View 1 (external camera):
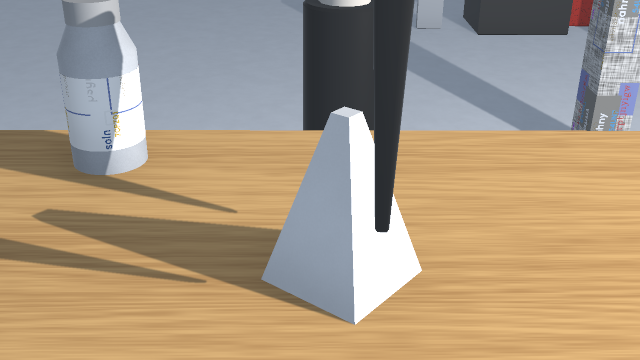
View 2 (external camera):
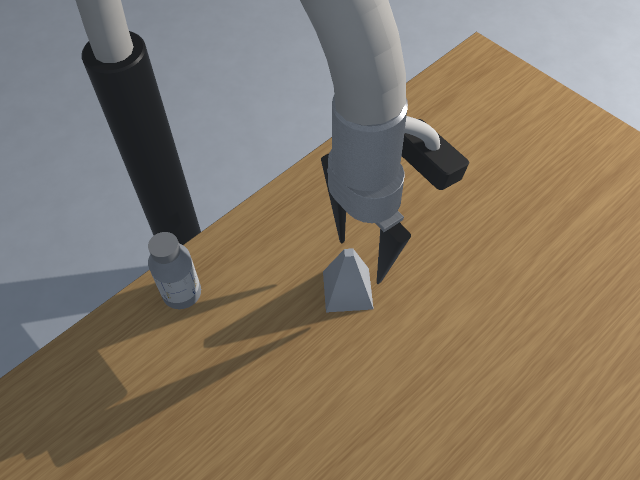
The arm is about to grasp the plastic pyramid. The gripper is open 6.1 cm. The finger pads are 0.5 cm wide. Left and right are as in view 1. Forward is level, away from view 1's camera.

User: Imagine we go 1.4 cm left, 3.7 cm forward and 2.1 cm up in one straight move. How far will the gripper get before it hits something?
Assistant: About 2.3 cm
